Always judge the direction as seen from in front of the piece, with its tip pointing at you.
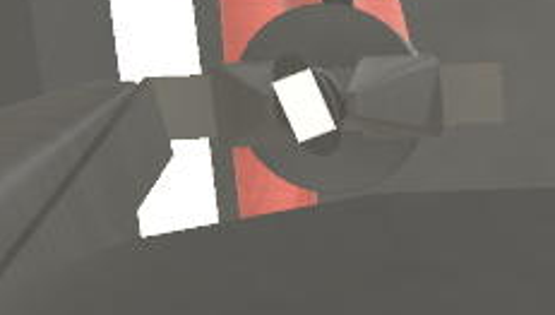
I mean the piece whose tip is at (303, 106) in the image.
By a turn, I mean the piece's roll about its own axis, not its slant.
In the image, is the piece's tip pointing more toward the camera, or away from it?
Toward

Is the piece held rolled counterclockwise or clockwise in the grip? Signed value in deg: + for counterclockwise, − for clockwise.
18.2
